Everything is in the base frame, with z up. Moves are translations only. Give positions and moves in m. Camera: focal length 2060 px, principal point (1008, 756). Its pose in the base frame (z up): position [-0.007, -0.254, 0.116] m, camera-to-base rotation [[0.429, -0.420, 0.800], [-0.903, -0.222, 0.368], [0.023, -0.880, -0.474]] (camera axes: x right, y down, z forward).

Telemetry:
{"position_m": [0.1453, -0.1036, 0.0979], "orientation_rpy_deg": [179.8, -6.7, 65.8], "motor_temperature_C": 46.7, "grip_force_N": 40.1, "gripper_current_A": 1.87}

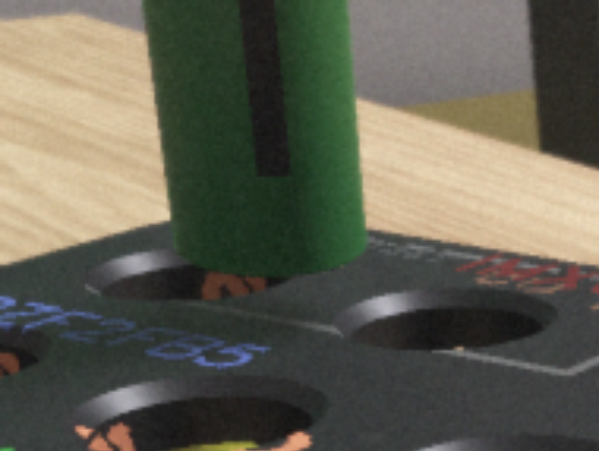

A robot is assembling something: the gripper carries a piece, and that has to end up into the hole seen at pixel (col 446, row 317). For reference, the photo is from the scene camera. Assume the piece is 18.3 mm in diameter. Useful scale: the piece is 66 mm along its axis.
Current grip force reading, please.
40.1 N
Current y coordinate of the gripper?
-0.1036 m
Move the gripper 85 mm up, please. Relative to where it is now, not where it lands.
[0.0000, 0.0000, 0.0850]
